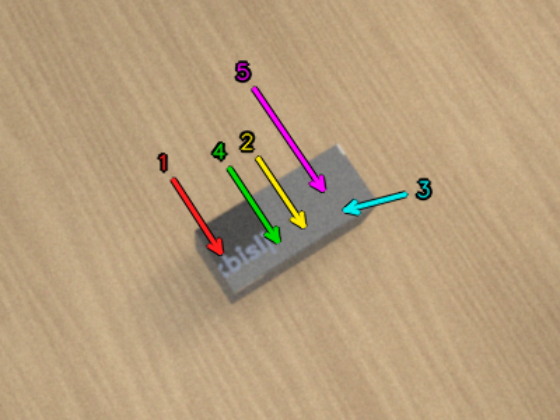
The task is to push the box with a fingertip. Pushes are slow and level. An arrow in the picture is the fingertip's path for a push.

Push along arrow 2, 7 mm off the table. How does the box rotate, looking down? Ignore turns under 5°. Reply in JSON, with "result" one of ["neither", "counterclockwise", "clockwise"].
{"result": "clockwise"}
